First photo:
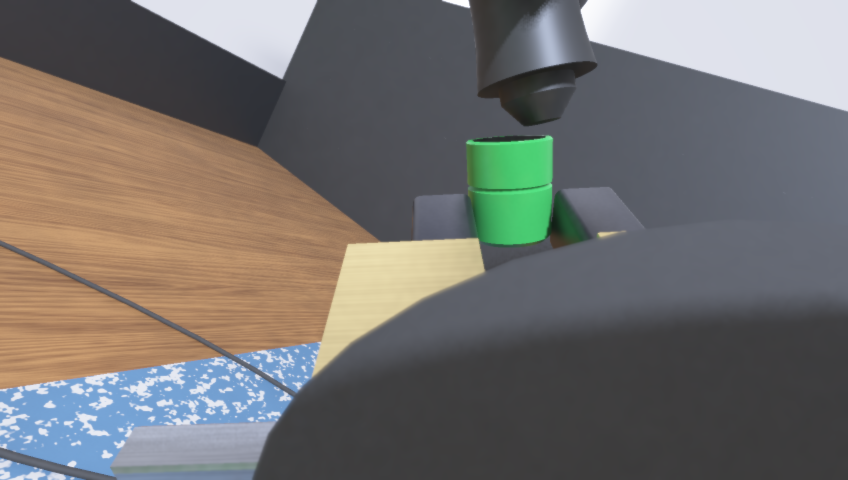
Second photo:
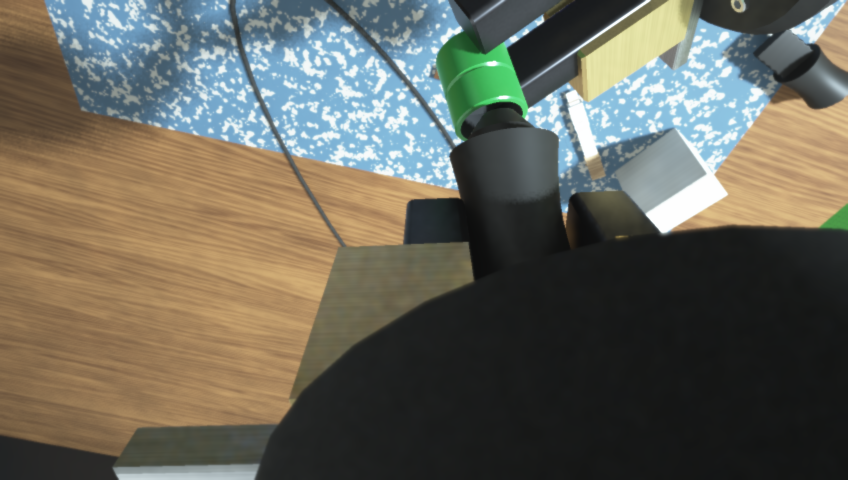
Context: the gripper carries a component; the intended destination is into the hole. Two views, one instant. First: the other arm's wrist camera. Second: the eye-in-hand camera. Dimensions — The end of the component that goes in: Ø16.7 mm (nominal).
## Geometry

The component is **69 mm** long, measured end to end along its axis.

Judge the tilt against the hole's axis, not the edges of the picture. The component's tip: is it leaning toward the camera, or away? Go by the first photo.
toward
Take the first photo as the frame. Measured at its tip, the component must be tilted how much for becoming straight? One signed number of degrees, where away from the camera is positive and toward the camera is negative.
+8°
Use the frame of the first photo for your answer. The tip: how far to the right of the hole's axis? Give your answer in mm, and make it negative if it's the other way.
8
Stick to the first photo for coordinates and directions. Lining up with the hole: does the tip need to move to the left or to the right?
left
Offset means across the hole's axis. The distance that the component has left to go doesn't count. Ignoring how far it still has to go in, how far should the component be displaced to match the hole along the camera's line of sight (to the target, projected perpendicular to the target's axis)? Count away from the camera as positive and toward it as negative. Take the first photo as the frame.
+1 mm
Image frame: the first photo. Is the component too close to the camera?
Yes.
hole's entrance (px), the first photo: (508, 138)
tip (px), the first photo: (542, 122)
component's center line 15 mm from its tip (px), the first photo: (530, 54)
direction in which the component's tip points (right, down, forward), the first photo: [0.20, 0.97, 0.11]
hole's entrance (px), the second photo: (491, 122)
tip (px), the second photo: (498, 115)
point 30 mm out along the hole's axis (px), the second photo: (525, 224)
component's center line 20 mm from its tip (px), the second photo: (509, 193)
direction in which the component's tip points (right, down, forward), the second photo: [-0.10, -0.98, 0.17]
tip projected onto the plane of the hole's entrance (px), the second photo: (494, 104)
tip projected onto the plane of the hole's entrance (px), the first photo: (541, 137)
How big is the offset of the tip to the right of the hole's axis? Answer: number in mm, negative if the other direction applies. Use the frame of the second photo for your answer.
2
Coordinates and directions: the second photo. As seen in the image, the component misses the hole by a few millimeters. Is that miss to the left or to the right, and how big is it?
To the right, 2 mm
